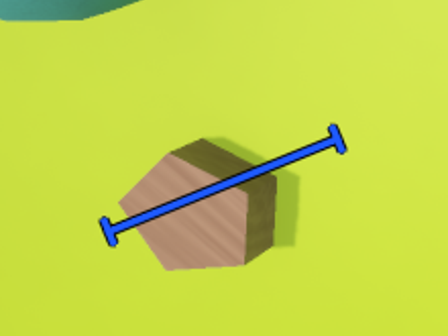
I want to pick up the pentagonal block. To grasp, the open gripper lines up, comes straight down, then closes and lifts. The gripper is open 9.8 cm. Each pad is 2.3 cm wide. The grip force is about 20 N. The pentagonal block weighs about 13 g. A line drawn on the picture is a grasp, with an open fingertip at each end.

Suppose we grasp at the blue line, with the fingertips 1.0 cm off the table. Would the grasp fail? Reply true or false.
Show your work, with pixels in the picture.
Open fingertips: [108, 231] and [337, 138]
Way in: clear.
The fingers overlap it by 0.3 cm from their tips.
Width at the pads: 4.4 cm
Once gripped, the pads press on it head-on.
Weight: about 13 g
Center of mass: [205, 208], 0.6 cm horizontally from the middle of where it's gripped
The pads can hold that.
Answer: false
